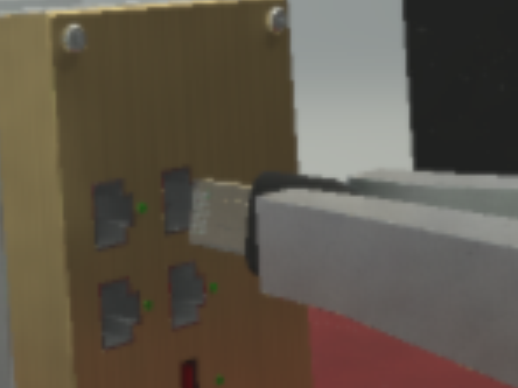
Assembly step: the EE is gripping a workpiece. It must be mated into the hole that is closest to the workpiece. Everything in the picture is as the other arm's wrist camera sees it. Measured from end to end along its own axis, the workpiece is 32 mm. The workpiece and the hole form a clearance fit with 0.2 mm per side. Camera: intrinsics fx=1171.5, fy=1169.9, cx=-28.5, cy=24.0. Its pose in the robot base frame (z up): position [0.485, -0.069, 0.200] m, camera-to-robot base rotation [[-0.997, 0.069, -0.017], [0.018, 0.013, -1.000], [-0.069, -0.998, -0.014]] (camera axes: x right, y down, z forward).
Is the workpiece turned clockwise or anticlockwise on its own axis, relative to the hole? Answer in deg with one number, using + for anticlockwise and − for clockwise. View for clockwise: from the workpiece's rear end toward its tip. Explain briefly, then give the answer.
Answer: Across its tip, its midline runs from [199, 243] to [205, 180]
Matched to the hole, that would run from [203, 242] to [201, 180]
So it's rolled about 11° clockwise
=> -11
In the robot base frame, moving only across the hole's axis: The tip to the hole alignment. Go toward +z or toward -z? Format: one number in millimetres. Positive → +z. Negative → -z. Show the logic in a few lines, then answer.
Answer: Move toward the bottom of the picture ≈ 3.2 mm, along [0.22, 0.14, -0.97]
Move away from the viewer ≈ -4.3 mm, along [-0.80, -0.53, -0.26]
z: 3.2 × -0.97 + -4.3 × -0.26 = -2.0 mm
=> -2.0
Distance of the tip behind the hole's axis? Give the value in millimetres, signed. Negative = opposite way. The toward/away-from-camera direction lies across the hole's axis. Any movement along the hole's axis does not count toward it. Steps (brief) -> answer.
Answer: Tip at [202, 211], hole at [109, 214]
Gap along the axis ≈ 20.4 mm
Pushed straight in, it lands at [127, 200]
Its miss has a component of 16.1 px away from the viewer
Scale that way ≈ 3.79 px/mm
Offset = 16.1 / 3.79 = 4.2 mm
=> 4.2
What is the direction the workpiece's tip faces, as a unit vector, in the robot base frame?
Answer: [0.60, -0.80, 0.04]
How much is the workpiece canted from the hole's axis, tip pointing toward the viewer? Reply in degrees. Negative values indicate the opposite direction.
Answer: 4
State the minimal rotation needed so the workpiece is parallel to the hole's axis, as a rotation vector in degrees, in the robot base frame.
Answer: [2, 1, -4]
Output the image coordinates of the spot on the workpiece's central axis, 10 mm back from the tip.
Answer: [245, 219]
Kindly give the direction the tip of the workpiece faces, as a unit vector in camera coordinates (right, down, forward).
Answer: [-0.62, -0.01, 0.79]
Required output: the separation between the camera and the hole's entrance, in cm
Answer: 23.5 cm
